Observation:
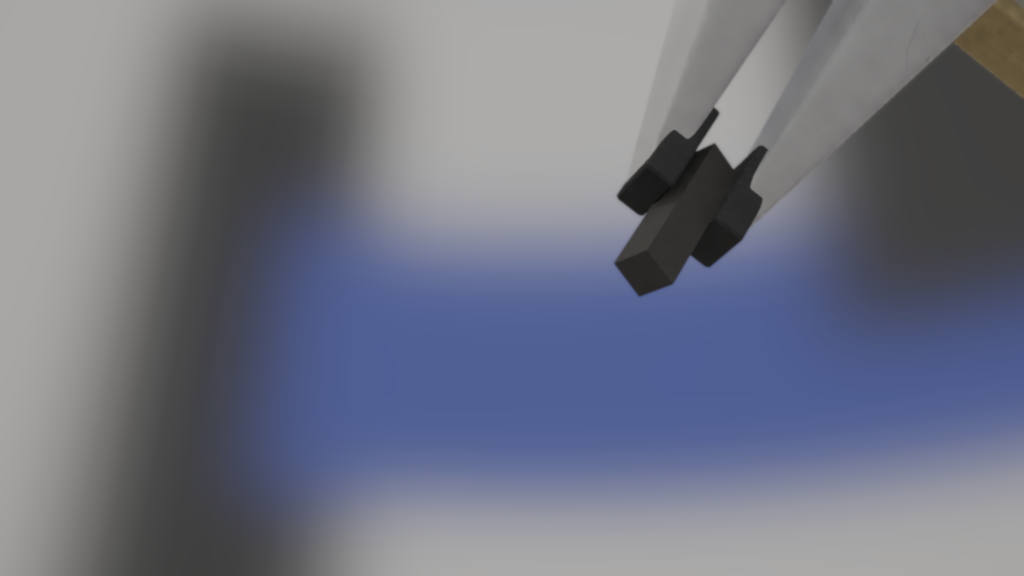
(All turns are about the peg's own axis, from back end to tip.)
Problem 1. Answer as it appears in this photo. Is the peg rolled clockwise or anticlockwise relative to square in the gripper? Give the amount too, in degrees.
clockwise, 19°

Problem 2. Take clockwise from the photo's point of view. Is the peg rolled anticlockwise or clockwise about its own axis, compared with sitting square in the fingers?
clockwise

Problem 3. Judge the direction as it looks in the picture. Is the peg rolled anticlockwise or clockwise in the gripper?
clockwise

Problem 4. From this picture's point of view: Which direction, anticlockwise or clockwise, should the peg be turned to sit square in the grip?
anticlockwise
